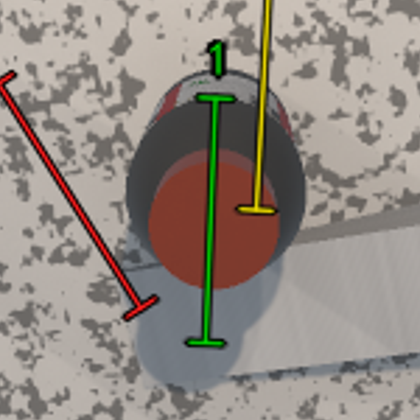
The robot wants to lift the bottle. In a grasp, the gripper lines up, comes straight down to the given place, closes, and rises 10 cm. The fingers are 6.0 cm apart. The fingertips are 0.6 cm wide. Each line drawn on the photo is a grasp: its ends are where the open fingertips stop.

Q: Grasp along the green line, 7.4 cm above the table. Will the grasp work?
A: Yes.
